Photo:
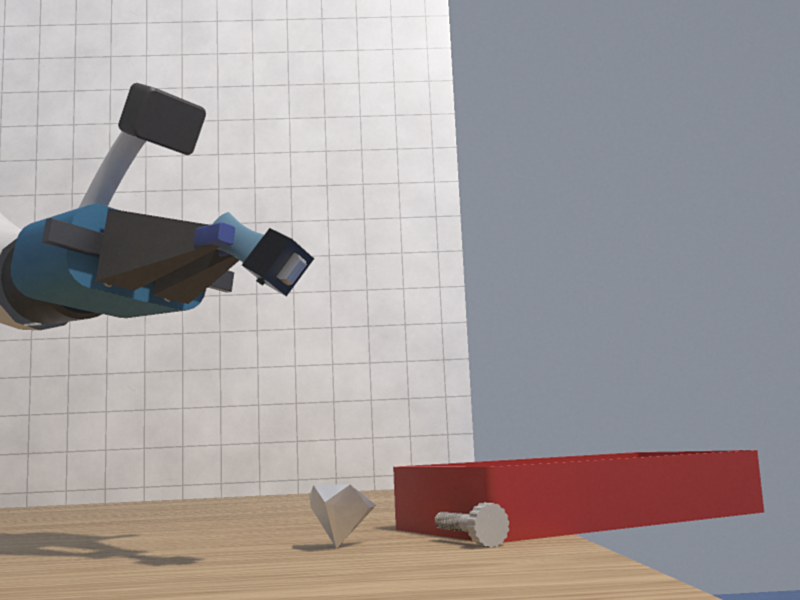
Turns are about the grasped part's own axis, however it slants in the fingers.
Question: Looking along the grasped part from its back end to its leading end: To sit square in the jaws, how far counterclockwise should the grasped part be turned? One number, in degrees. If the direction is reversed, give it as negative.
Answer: -18
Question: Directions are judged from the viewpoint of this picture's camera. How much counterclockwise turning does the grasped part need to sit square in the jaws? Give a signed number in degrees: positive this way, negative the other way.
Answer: 18
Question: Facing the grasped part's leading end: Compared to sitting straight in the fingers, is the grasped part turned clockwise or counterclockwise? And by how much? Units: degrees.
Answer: 18 degrees clockwise
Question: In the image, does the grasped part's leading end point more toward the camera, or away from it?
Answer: Toward
